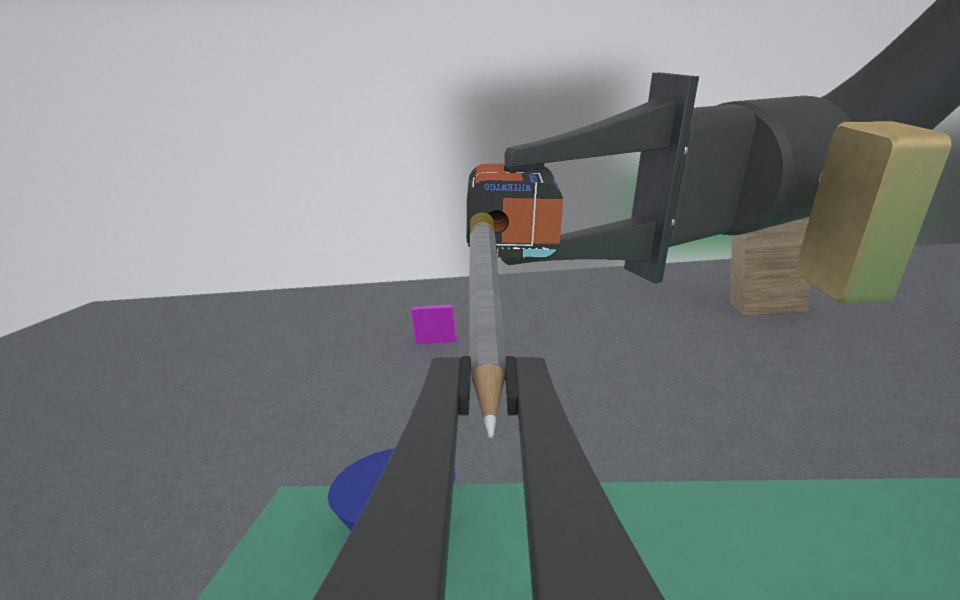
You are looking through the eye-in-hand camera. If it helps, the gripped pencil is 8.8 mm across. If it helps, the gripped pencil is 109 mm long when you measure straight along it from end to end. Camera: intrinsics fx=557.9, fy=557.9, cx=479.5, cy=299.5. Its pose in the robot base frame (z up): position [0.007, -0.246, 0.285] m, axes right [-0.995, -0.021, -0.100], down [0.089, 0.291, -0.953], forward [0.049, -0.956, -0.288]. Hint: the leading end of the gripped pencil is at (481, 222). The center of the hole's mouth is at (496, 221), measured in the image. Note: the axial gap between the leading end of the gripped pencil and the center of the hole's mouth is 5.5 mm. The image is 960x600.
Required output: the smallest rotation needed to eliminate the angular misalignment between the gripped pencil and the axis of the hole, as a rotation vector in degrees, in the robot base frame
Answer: [4, 0, -1]

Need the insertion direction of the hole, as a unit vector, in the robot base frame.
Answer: [0.00, -0.99, 0.17]

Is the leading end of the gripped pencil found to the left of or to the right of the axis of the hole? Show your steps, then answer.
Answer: Leading end at (481, 222), hole at (496, 221)
Gap along the axis ≈ 5.5 mm
Pushed straight in, it lands at (481, 217)
Its miss has a component of 14.7 px left
Scale that way ≈ 2.64 px/mm
Offset = 14.7 / 2.64 = 5.6 mm
Answer: left

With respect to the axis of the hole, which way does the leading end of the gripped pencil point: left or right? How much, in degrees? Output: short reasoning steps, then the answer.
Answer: Leading end at (481, 222)
50 mm back along its center line: (484, 289)
If it were straight, that would be at (481, 278)
The difference has a component of 2.5 px right
At about 3.44 px/mm, that's 2.5 / 3.44 = 0.7 mm
Its back end leans asin(0.7 / 50) = 1° that way, so its leading end points left
Answer: 1 degree left

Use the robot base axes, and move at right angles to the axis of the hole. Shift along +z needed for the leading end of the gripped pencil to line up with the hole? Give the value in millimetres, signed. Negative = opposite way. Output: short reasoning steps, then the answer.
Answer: Move right ≈ 5.6 mm, along [-1.00, -0.01, -0.06]
Move to the far side ≈ 1.8 mm, along [0.06, -0.17, -0.98]
z: 5.6 × -0.06 + 1.8 × -0.98 = -2.1 mm
Answer: -2.1

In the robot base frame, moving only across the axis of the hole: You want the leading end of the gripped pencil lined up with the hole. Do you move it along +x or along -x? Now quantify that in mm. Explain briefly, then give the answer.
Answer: Move right ≈ 5.6 mm, along [-1.00, -0.01, -0.06]
Move to the far side ≈ 1.8 mm, along [0.06, -0.17, -0.98]
x: 5.6 × -1.0 + 1.8 × 0.06 = -5.5 mm
Answer: 5.5 mm -x

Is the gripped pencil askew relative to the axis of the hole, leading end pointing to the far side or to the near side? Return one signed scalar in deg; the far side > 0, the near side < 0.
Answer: -4

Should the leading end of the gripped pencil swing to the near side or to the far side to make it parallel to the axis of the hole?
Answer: far side

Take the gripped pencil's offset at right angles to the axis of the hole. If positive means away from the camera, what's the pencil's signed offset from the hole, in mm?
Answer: -1.8 mm

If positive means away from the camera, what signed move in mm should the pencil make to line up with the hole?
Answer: +1.8 mm

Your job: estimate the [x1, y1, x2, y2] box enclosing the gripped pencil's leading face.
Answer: [472, 214, 491, 231]

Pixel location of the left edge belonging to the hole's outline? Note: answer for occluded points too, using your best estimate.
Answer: (484, 222)

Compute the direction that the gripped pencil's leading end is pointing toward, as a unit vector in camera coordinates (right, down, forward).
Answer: [-0.01, -0.51, 0.86]

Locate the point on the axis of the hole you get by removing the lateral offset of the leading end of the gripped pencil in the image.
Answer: (497, 226)

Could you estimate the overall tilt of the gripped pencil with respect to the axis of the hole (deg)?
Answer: 4
